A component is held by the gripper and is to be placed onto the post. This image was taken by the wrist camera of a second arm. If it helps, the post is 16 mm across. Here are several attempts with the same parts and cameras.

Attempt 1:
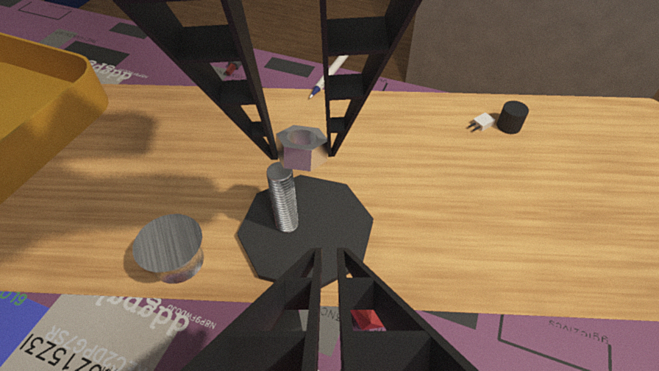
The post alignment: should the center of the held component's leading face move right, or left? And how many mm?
Left, 13.5 mm
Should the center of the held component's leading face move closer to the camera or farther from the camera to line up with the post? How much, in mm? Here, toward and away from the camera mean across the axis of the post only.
Farther, 2.2 mm
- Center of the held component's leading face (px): [301, 158]
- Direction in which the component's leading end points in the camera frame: [-0.07, 0.81, 0.58]

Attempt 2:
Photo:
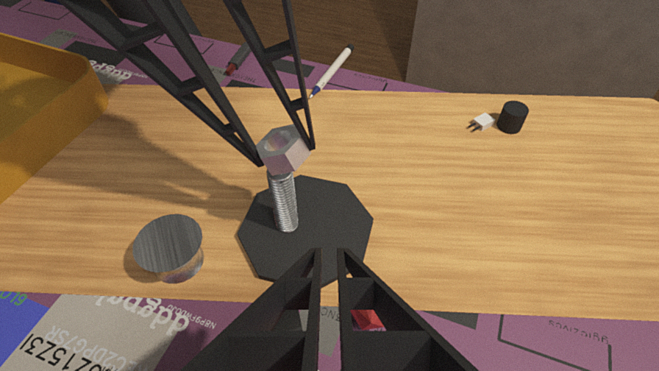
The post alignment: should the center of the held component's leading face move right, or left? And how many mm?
Left, 6.2 mm
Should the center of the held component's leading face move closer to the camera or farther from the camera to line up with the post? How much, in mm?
Closer, 0.4 mm
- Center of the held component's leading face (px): [288, 158]
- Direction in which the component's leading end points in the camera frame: [0.36, 0.68, 0.64]

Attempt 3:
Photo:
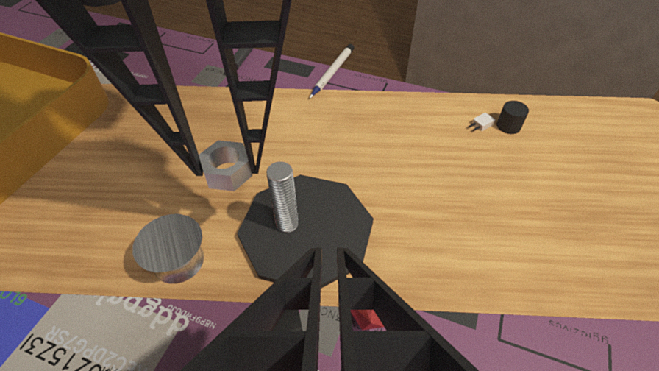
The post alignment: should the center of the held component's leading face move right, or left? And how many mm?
Right, 29.3 mm
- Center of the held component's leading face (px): [228, 173]
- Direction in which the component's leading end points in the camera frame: [-0.01, 0.64, 0.77]

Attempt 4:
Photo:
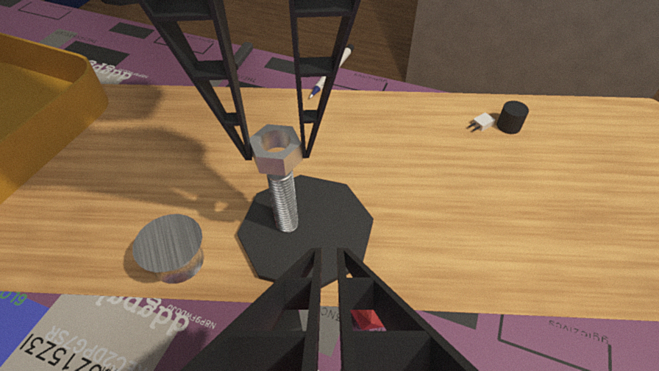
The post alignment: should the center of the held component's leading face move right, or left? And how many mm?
0.0 mm
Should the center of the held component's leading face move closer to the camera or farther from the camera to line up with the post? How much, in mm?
0.0 mm
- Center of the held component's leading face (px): [277, 158]
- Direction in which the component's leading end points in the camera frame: [0.01, 0.64, 0.77]

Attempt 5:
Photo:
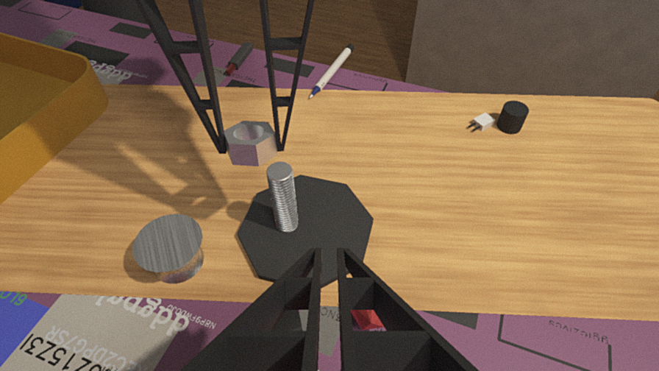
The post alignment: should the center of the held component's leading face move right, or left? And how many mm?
Right, 13.4 mm
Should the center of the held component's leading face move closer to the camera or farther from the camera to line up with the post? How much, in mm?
Closer, 3.1 mm
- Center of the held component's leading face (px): [252, 153]
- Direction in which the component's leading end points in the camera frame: [0.02, 0.81, 0.59]
